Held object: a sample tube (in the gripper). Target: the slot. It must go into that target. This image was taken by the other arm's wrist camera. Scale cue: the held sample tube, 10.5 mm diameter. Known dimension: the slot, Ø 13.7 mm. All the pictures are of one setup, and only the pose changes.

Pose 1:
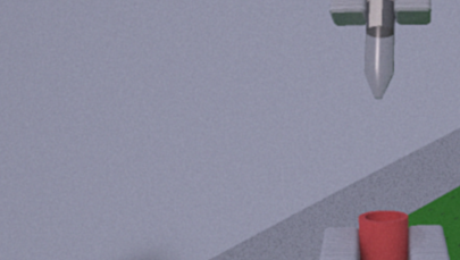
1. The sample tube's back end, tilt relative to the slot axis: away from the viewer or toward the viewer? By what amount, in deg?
19.3° away
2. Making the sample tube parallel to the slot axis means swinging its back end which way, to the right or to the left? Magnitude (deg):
3.0° left
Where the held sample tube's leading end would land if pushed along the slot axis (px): (381, 218)

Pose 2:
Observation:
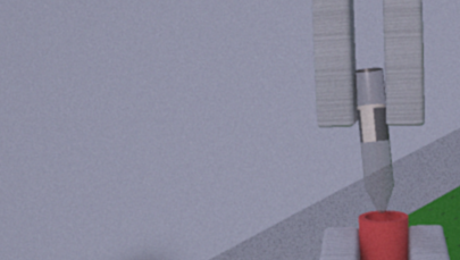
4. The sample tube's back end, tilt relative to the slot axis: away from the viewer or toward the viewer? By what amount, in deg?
6.0° away
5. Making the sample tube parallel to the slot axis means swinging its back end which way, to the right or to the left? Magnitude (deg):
3.9° right
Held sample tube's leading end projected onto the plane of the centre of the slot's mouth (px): (381, 218)

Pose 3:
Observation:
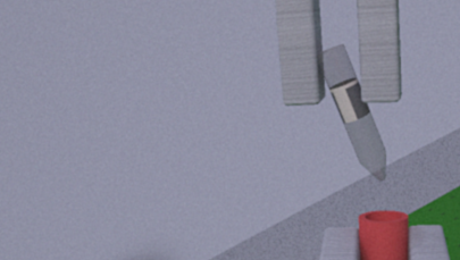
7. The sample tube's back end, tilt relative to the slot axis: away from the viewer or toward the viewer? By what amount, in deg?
10.9° toward
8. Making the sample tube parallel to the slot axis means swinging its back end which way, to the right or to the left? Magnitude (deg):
19.1° right
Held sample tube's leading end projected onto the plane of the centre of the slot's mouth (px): (382, 213)

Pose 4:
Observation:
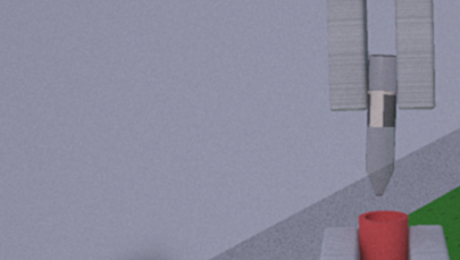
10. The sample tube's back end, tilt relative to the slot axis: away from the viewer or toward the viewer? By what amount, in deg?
0.1° away
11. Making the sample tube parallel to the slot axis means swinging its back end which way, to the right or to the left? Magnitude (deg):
3.4° left
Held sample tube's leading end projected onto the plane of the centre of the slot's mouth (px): (379, 214)

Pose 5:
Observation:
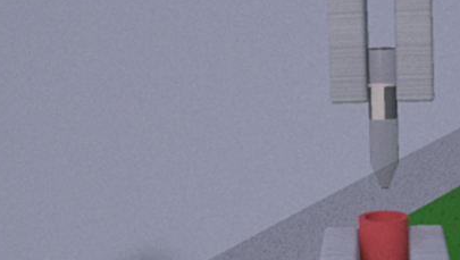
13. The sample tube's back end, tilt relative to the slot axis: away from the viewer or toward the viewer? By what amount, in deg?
0.8° away
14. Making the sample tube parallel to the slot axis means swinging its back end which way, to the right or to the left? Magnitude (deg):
0.0°
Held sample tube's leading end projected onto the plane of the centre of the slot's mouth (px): (385, 213)

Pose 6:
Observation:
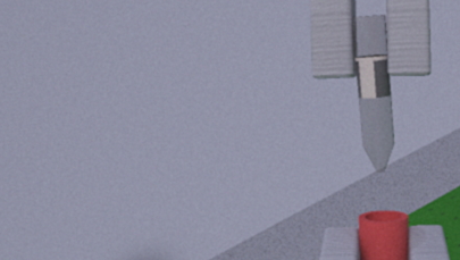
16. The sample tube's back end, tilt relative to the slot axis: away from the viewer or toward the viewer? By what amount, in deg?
7.4° toward
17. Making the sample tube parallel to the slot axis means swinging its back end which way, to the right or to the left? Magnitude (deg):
2.8° right
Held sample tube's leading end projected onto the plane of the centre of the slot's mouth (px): (382, 226)

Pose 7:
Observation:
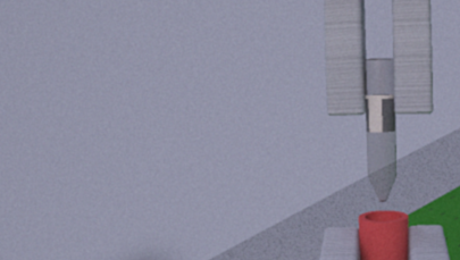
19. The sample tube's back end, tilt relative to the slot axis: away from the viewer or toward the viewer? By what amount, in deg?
0.0°
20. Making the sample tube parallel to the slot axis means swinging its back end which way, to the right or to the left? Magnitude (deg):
0.0°
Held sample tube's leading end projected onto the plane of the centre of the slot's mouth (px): (383, 216)

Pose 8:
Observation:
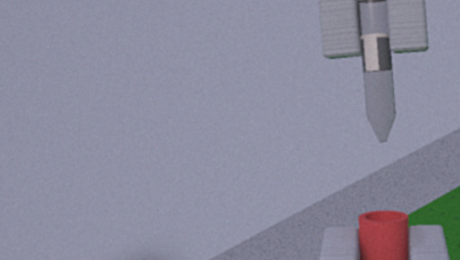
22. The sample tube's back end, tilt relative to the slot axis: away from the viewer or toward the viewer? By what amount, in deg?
0.3° away
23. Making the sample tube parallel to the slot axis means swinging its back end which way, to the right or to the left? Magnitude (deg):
2.8° right
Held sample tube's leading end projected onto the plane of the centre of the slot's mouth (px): (385, 215)
